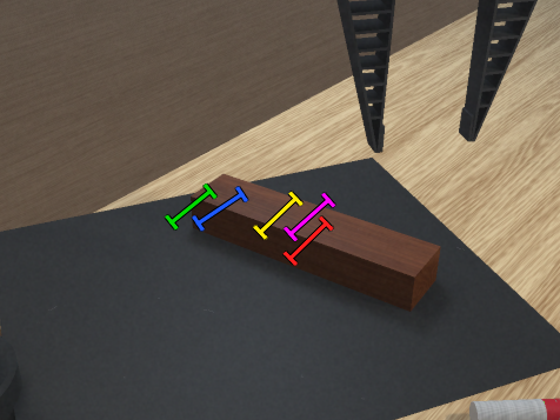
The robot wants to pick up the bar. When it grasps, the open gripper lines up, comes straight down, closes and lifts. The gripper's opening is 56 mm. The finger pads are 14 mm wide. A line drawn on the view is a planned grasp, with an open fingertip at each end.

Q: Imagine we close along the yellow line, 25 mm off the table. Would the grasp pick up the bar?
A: Yes
